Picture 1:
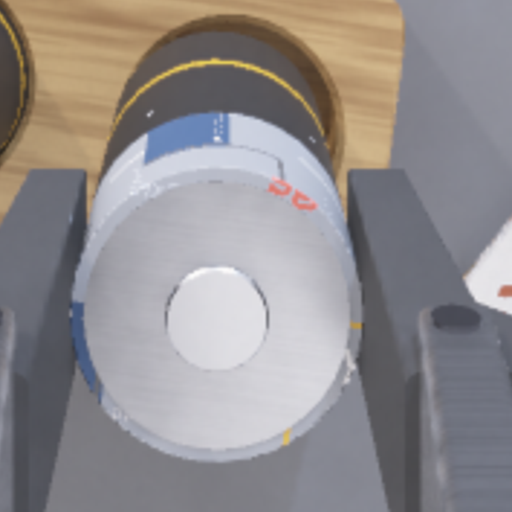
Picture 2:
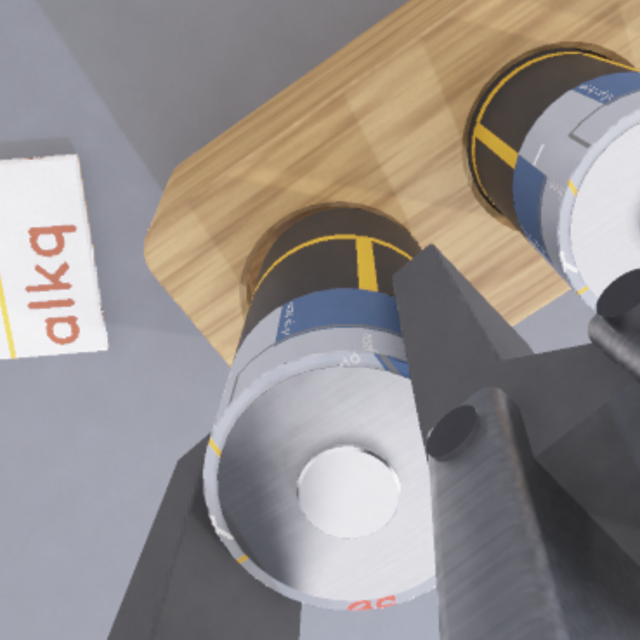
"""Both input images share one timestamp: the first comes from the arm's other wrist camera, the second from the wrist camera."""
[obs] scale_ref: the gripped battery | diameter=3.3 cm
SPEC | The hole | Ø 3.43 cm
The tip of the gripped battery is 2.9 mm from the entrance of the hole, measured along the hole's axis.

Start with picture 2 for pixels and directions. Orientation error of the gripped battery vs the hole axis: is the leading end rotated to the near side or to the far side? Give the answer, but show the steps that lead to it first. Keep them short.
Leading end at (345, 292)
50 mm back along its center line: (347, 435)
If it were straight, that would be at (385, 455)
The difference has a component of 26.1 px to the near side
At about 6.82 px/mm, that's 26.1 / 6.82 = 3.8 mm
Its rear end leans asin(3.8 / 50) = 4° that way, so its leading end points to the far side
So: far side
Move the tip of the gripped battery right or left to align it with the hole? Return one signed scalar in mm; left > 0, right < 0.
1.7
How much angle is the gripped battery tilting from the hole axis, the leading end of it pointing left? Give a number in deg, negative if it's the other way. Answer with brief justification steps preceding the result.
Leading end at (345, 292)
50 mm back along its center line: (347, 435)
If it were straight, that would be at (385, 455)
The difference has a component of 32.6 px left
At about 7.93 px/mm, that's 32.6 / 7.93 = 4.1 mm
Its rear end leans asin(4.1 / 50) = 5° that way, so its leading end points right
So: -5
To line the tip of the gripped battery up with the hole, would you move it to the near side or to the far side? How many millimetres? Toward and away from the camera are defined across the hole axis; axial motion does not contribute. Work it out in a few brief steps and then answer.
Leading end at (345, 292), hole at (336, 293)
Gap along the axis ≈ 2.9 mm
Pushed straight in, it lands at (343, 286)
Its miss has a component of 4.8 px to the near side
Scale that way ≈ 4.81 px/mm
Offset = 4.8 / 4.81 = 1.0 mm
So: 1.0 mm to the far side
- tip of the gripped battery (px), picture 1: (216, 135)
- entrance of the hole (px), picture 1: (230, 132)
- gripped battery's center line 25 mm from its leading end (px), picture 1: (216, 194)
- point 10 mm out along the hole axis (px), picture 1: (228, 146)
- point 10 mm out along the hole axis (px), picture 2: (341, 316)
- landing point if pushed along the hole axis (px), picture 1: (217, 131)
